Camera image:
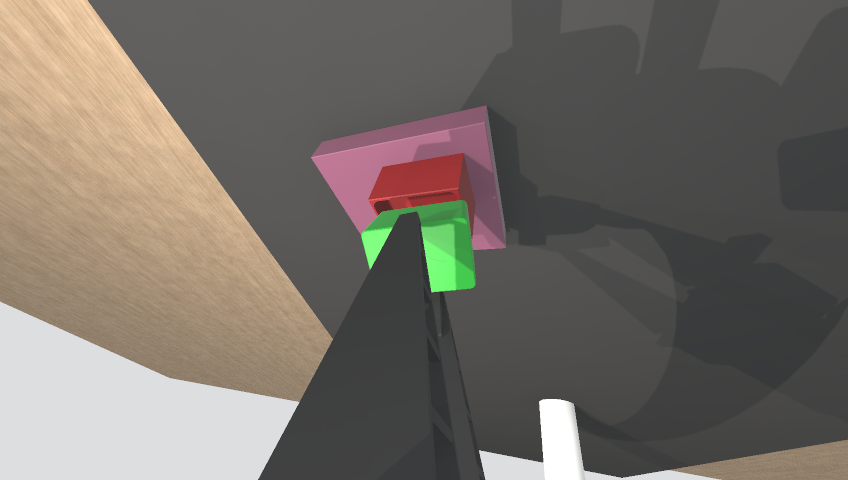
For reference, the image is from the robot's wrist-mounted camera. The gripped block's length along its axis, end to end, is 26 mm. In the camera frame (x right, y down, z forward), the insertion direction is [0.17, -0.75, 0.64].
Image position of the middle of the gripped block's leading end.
[427, 235]
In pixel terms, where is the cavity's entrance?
[421, 220]
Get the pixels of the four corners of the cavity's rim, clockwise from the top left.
[371, 202], [455, 191], [469, 238], [394, 243]
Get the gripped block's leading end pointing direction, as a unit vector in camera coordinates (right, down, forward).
[0.12, -0.35, 0.93]
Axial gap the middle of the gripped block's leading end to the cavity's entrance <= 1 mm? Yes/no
No
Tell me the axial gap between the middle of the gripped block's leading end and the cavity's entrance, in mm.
14 mm
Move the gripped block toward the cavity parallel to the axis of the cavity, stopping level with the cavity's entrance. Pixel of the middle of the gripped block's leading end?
[432, 212]
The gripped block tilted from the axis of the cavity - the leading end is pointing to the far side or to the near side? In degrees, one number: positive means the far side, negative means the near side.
+28
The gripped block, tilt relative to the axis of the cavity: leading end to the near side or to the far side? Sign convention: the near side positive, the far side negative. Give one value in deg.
-28
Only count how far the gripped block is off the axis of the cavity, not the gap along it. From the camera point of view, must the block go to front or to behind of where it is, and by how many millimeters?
To behind, 6 mm
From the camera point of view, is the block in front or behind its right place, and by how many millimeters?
In front, 6 mm
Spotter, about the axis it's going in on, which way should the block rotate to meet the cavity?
Counterclockwise
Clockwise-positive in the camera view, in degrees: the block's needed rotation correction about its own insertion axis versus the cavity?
-3°
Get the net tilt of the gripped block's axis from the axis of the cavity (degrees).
28 degrees
